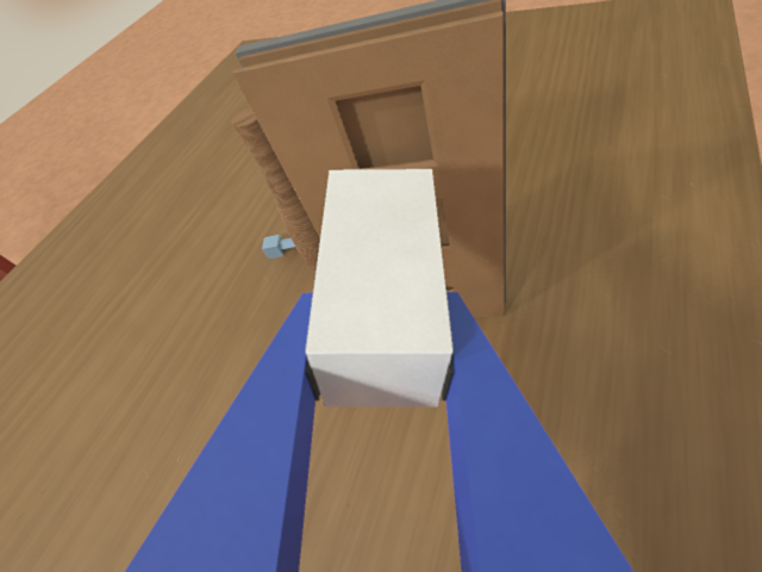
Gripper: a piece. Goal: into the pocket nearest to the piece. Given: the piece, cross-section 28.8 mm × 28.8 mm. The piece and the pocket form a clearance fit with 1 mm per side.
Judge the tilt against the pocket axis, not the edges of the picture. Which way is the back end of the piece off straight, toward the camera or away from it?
Toward the camera, by 3.0°.
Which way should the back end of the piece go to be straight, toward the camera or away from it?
Away from the camera, by 3.0°.
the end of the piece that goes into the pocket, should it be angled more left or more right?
right
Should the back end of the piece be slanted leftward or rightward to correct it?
It should be slanted leftward.
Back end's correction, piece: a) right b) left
b
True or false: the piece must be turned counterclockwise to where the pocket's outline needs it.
True
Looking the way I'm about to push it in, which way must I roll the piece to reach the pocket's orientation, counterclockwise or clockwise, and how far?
Counterclockwise, 12.9°.
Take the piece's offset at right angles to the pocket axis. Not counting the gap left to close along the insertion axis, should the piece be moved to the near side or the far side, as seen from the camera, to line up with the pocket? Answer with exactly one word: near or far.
far
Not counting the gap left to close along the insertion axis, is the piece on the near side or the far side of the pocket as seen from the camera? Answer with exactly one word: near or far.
near
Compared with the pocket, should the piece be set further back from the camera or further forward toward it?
Further back
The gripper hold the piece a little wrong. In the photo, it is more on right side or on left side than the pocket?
Right side
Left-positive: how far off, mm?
-2.2 mm
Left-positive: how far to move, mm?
2.2 mm
